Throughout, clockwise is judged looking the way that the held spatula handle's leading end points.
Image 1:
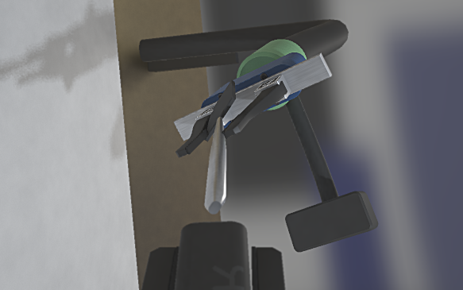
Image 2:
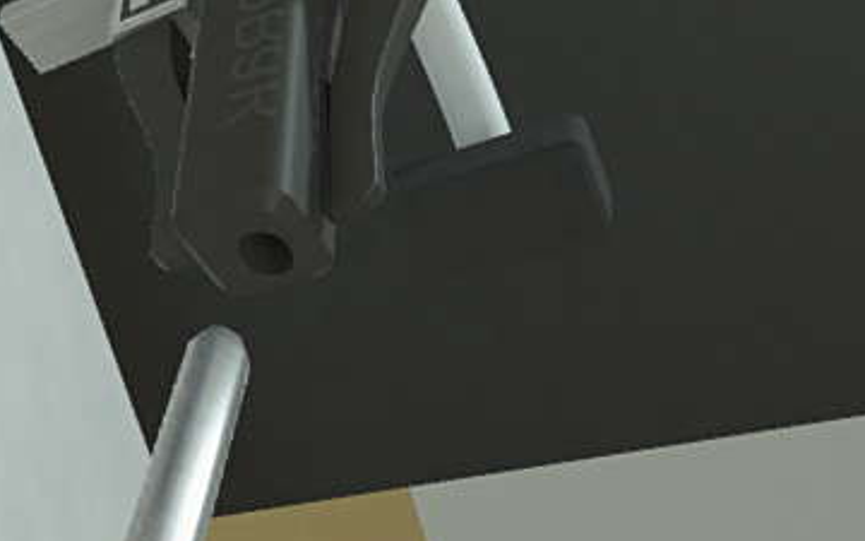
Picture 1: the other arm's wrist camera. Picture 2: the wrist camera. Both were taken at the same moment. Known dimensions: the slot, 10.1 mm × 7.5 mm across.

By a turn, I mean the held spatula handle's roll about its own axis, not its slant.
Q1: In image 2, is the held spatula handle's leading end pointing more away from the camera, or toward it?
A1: Away

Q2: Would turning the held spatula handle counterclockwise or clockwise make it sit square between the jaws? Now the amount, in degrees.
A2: Counterclockwise, 28°
